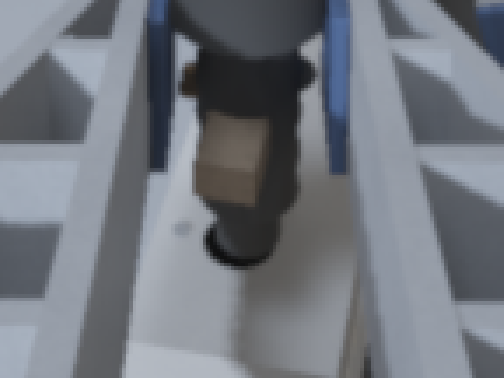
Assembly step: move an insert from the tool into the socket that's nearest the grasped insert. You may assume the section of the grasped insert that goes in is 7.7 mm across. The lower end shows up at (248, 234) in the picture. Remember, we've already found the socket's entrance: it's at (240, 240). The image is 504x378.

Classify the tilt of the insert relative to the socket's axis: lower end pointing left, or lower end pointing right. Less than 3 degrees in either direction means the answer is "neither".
neither

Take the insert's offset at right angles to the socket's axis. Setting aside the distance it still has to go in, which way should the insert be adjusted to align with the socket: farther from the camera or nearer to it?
Nearer

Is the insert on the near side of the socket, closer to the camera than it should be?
No

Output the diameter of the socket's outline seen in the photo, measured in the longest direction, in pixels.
74

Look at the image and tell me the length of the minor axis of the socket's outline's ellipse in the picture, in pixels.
57

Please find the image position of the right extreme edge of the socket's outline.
(277, 240)

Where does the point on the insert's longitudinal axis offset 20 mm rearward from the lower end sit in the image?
(248, 107)

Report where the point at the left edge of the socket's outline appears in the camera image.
(203, 240)

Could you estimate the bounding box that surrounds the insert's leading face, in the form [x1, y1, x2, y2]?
[216, 209, 280, 259]

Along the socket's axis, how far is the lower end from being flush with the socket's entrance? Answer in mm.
0.2 mm

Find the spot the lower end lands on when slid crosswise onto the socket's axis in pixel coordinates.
(240, 239)

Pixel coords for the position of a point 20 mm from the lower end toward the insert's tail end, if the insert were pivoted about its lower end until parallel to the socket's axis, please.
(248, 107)

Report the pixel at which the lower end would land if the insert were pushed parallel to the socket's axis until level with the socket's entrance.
(248, 234)
